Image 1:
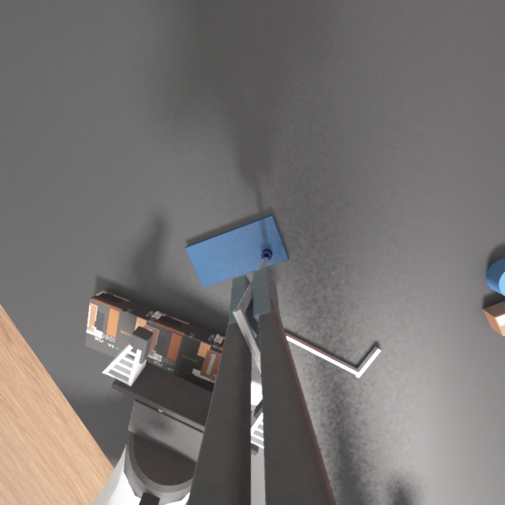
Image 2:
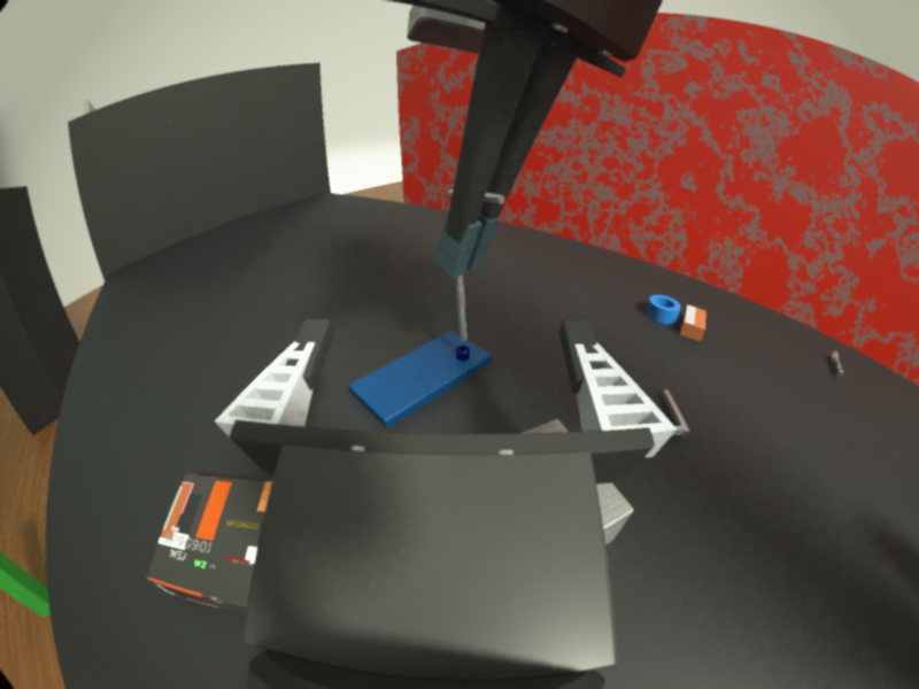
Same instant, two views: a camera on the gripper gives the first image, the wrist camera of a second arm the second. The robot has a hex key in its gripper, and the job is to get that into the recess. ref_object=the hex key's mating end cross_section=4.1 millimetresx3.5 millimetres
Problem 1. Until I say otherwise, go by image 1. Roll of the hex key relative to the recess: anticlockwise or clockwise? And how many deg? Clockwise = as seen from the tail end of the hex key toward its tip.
Unclear from this view: somewhere between 35 degrees clockwise and 10 degrees anticlockwise. I'd look again from closer, or from another side.
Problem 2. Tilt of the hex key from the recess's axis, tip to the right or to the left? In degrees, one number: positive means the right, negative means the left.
2
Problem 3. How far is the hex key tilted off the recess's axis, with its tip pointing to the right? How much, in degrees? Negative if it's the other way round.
2
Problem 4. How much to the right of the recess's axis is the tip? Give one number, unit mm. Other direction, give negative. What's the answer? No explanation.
1
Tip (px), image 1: [265, 259]
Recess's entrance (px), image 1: [266, 256]
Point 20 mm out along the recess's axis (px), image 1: [263, 264]
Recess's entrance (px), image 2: [462, 348]
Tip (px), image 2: [463, 339]
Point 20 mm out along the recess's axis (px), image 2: [461, 318]
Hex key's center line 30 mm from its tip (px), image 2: [460, 290]
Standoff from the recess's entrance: 6 mm
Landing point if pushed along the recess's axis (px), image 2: [463, 349]
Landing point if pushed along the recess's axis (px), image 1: [266, 256]
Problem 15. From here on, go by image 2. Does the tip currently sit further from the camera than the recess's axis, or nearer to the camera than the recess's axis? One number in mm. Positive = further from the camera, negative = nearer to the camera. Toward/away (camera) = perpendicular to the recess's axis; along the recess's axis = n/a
0
